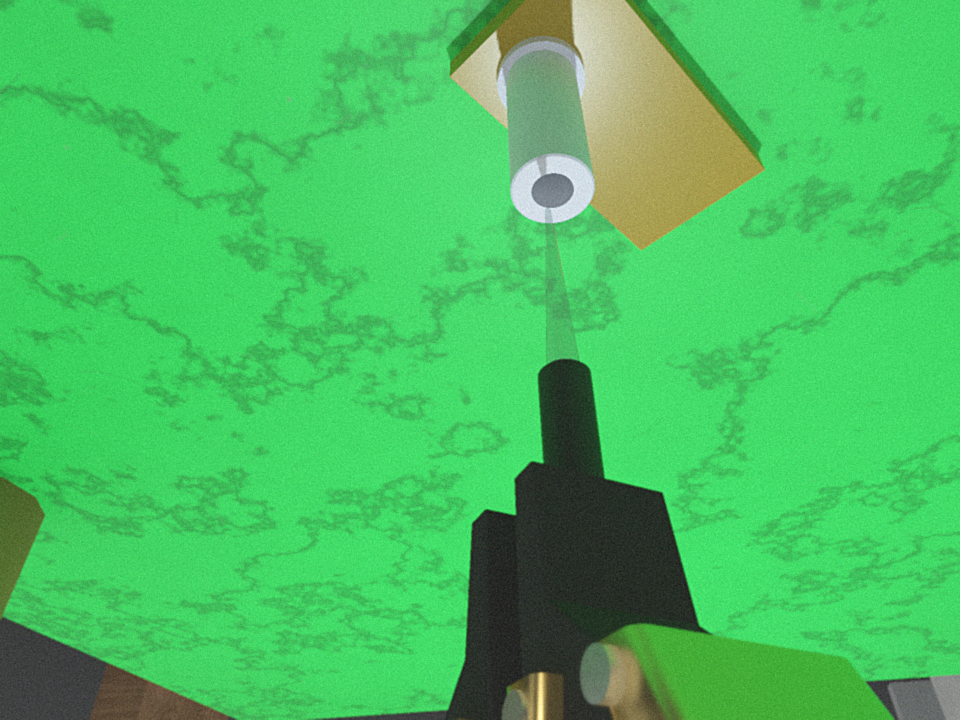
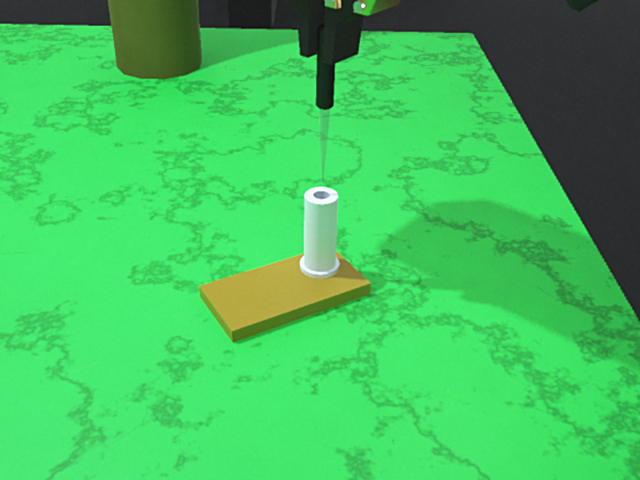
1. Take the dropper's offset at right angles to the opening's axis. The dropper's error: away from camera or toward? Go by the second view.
Away from the camera.
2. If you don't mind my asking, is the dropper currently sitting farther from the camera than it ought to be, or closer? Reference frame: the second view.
farther
